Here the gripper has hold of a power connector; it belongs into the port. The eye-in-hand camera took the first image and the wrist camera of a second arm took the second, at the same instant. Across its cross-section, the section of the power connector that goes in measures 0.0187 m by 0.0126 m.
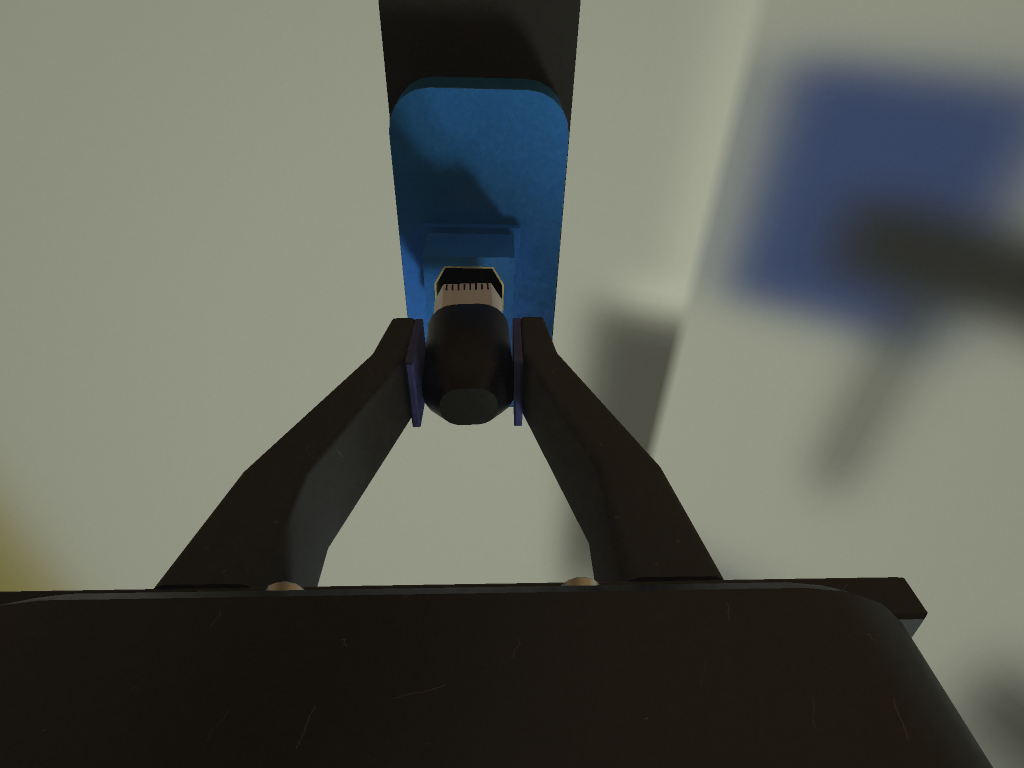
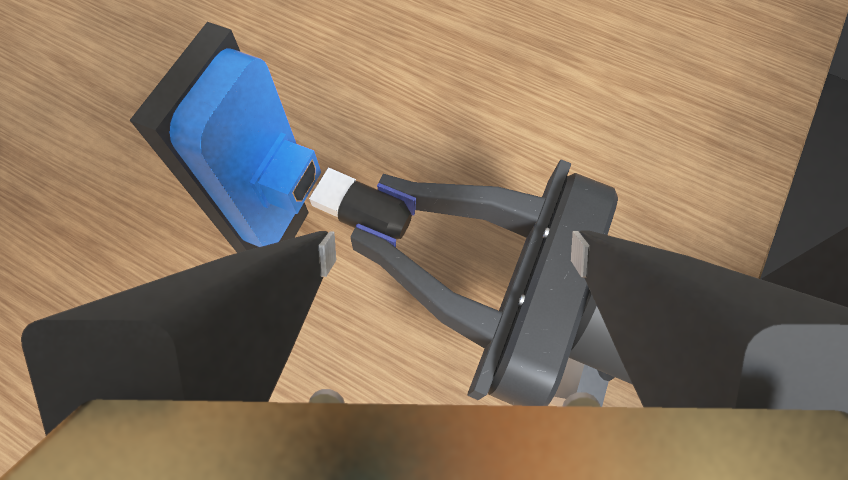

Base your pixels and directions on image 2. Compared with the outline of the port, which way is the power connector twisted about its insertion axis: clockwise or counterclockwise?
It's twisted counterclockwise.
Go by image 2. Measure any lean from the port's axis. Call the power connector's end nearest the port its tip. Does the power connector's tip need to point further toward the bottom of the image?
Yes
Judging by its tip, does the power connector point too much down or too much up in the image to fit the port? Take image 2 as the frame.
up
